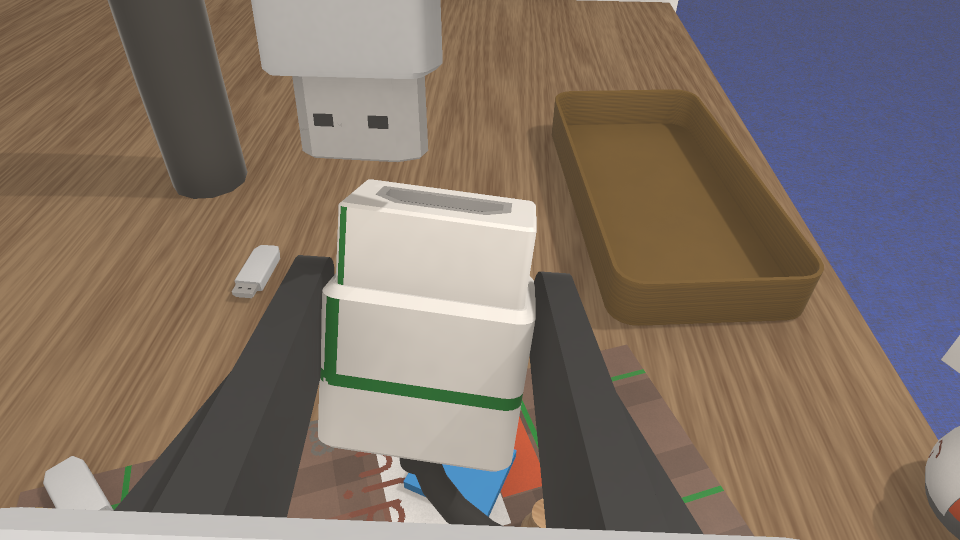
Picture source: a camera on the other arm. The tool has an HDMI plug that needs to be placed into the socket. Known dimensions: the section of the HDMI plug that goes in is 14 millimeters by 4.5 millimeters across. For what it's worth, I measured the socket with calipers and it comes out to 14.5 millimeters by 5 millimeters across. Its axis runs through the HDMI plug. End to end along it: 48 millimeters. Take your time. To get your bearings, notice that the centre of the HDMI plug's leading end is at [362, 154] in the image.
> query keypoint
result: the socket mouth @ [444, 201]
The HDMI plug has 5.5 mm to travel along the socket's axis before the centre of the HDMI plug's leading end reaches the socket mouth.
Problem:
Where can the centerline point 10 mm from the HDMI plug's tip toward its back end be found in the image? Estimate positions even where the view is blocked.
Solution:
[353, 61]
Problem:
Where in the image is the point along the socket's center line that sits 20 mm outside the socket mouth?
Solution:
[461, 27]
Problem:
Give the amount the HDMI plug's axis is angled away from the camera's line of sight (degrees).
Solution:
74
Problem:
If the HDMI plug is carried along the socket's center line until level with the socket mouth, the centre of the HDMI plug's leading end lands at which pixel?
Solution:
[359, 202]
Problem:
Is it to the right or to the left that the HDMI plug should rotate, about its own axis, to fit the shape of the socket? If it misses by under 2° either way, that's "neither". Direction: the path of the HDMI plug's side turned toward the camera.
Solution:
right
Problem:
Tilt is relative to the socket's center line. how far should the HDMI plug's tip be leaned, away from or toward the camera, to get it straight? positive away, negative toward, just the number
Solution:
-5°
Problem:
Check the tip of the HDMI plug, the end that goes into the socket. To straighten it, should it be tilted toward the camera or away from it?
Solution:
Toward the camera
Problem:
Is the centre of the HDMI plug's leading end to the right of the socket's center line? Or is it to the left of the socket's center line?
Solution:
left
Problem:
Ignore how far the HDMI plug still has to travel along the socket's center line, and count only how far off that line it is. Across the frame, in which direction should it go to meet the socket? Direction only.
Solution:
right
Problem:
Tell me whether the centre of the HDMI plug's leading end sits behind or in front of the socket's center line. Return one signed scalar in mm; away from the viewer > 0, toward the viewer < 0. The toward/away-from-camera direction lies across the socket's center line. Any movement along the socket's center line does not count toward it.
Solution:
-3.8
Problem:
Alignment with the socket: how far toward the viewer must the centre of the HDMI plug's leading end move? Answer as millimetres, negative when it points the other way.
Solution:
-3.8
